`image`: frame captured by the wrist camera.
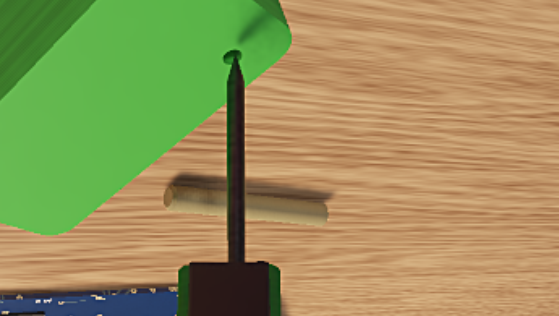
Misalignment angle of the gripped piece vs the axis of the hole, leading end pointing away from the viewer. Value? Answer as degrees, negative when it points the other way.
-13

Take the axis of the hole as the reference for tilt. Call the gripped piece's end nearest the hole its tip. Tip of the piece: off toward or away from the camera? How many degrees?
Toward, 13°

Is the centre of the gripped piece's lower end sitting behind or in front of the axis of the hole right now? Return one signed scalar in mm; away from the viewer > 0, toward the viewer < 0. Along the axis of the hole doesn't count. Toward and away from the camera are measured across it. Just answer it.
-1.5

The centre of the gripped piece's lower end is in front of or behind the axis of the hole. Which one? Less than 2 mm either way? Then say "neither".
neither

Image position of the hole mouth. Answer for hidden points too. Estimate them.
[232, 57]

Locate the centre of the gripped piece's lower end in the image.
[235, 56]

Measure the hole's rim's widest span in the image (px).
20 px

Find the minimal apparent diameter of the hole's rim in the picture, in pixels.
14 px

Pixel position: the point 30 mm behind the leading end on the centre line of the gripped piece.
[236, 252]

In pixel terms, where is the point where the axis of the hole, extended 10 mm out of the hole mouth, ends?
[249, 108]

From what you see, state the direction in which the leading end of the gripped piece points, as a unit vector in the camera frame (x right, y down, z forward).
[0.00, -0.99, 0.11]

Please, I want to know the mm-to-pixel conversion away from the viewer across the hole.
4.6

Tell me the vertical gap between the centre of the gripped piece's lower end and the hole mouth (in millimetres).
1.3 mm

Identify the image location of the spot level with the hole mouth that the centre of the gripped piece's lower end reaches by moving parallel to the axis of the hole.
[233, 49]

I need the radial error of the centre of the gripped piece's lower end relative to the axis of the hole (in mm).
1.5 mm
